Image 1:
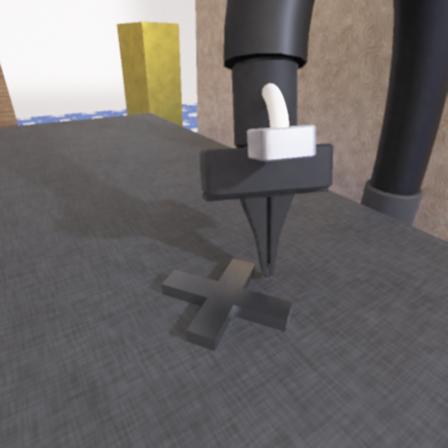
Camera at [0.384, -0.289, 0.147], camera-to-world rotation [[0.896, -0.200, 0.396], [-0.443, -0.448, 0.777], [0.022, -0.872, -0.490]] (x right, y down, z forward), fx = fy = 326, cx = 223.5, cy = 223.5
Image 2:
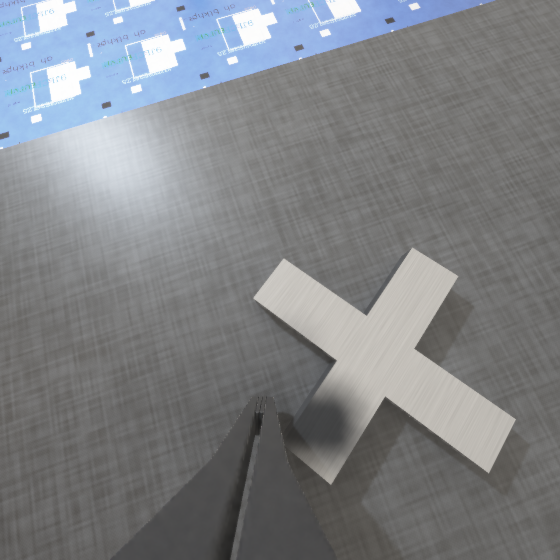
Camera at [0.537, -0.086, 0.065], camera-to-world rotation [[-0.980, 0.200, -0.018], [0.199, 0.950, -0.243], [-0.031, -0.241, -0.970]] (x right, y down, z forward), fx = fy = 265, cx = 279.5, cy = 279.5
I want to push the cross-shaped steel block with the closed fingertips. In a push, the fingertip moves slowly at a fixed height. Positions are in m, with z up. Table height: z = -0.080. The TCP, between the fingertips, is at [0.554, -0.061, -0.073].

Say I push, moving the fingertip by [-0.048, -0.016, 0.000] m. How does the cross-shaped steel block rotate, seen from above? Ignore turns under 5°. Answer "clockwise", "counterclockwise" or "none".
none
